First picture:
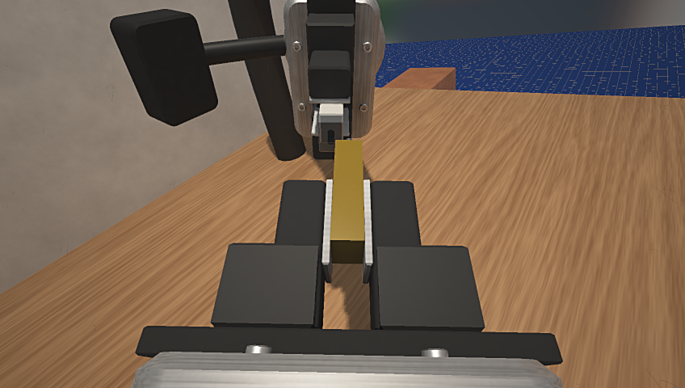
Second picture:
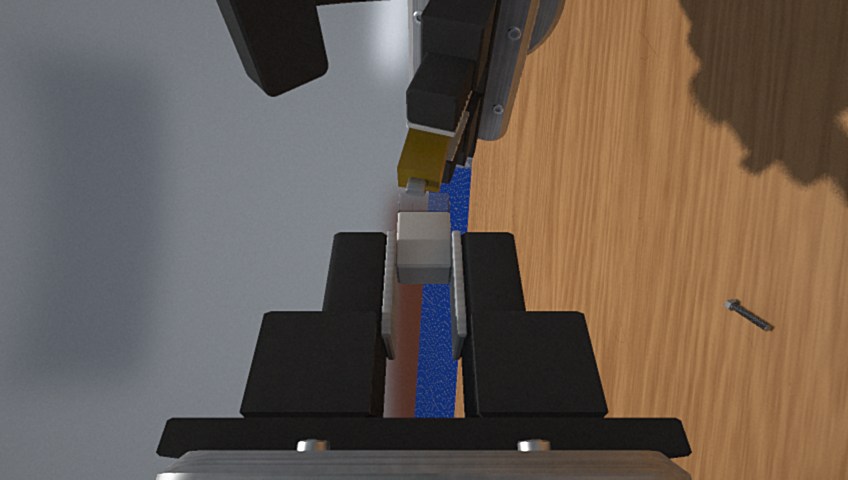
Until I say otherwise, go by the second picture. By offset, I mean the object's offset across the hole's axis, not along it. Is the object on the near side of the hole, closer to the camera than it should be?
No
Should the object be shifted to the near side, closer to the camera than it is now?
Yes
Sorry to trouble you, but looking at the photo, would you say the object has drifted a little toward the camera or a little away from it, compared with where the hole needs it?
away
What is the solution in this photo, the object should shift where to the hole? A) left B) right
B
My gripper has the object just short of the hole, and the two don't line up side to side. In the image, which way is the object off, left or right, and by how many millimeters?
Left, 3 mm
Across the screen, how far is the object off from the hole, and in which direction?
3 mm to the left
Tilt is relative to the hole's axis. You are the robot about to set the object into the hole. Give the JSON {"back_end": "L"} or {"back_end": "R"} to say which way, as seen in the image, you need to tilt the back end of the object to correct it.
{"back_end": "L"}
